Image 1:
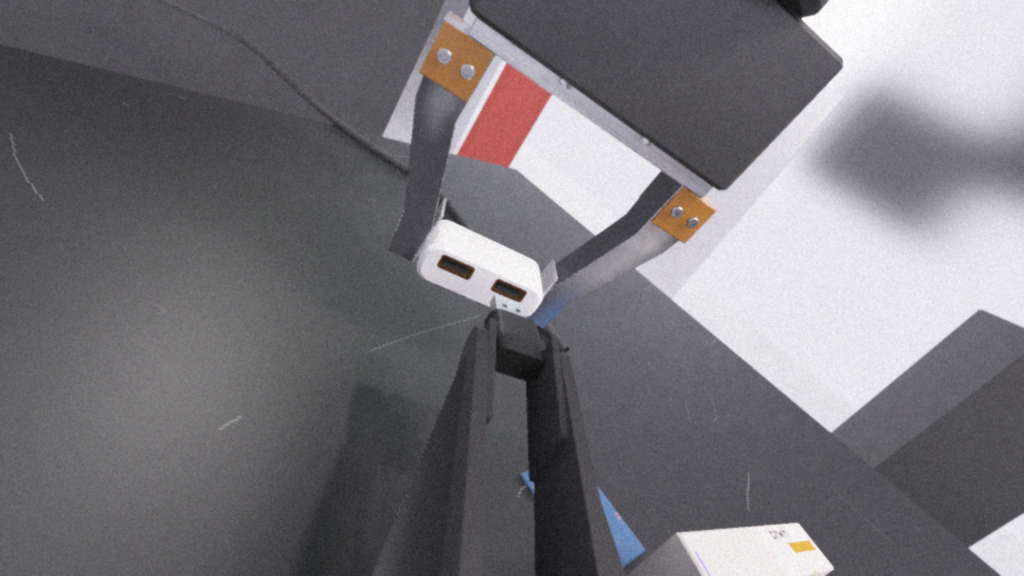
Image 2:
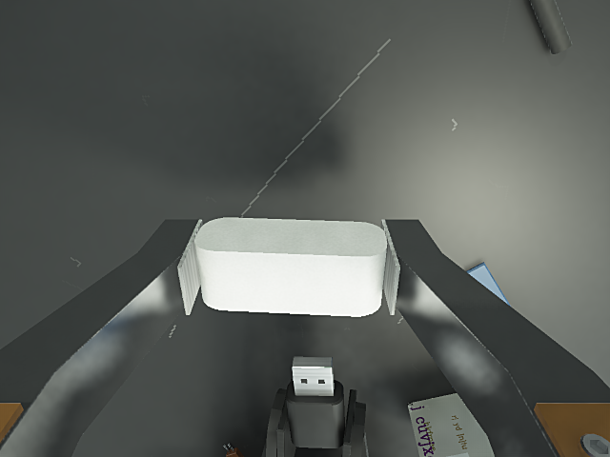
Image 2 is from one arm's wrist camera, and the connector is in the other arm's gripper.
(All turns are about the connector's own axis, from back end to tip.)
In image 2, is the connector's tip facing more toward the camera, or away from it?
Toward

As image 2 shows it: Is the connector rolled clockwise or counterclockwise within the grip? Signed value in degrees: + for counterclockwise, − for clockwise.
+5.8

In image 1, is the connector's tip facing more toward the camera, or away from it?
Away
